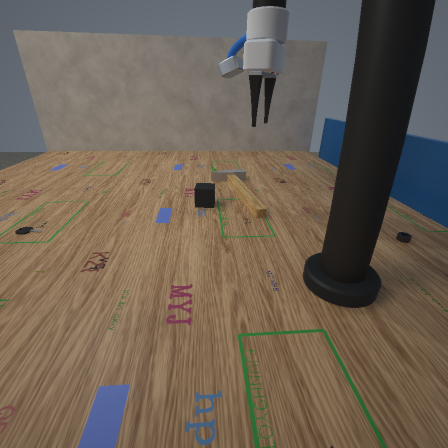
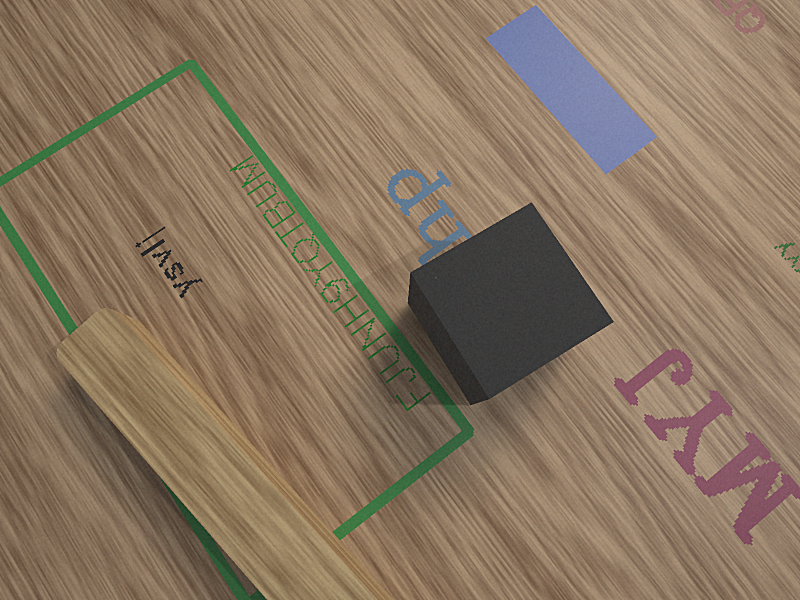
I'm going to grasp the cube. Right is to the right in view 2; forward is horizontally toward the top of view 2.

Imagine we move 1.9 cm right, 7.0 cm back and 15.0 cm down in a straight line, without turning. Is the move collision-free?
Yes.
